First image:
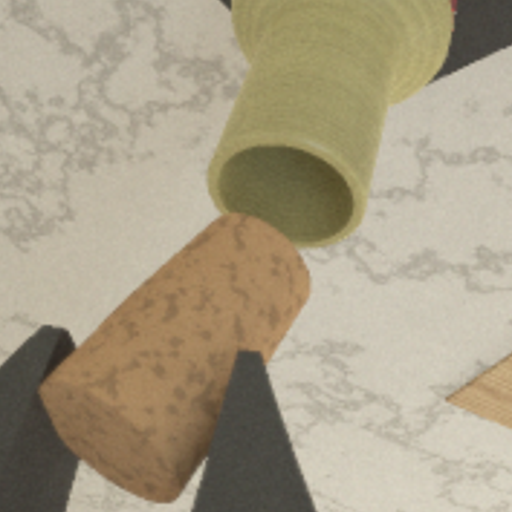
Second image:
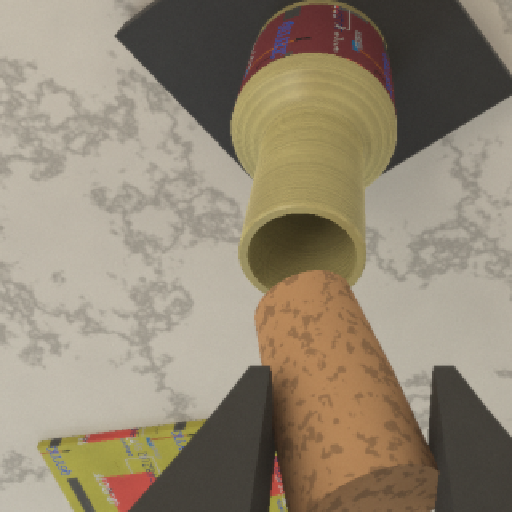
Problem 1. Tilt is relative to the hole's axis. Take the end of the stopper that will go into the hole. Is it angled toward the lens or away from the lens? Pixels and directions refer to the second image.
Toward the lens

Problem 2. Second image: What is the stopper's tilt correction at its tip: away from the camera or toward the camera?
The tip needs 5° away from the camera.

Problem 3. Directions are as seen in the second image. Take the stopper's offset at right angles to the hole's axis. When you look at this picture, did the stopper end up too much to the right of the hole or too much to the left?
right

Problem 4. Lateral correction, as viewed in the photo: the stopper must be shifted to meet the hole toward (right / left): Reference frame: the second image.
Left

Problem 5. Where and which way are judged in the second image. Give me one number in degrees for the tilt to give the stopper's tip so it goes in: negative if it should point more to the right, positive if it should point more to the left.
-19°
